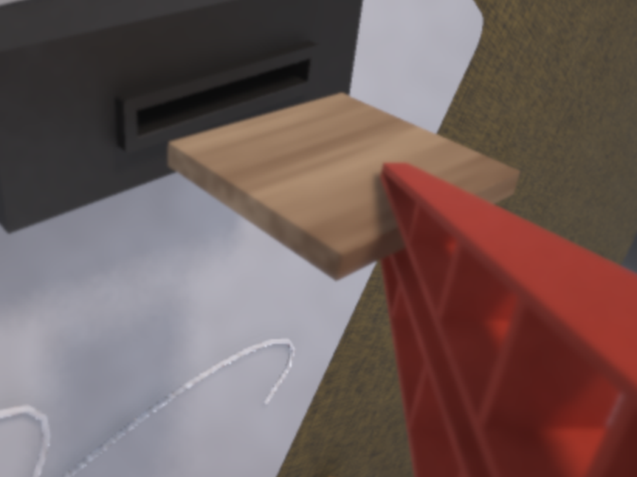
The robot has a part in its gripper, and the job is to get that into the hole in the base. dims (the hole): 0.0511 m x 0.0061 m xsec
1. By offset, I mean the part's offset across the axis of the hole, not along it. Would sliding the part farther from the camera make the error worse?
Yes
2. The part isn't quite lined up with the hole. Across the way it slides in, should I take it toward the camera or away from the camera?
toward
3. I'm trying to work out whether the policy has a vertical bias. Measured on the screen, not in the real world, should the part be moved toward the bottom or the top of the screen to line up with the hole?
Top
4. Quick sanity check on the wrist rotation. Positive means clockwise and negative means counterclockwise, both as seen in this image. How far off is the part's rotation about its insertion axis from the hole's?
2°
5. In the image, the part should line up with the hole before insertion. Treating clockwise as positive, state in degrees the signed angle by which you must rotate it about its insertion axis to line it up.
-2°
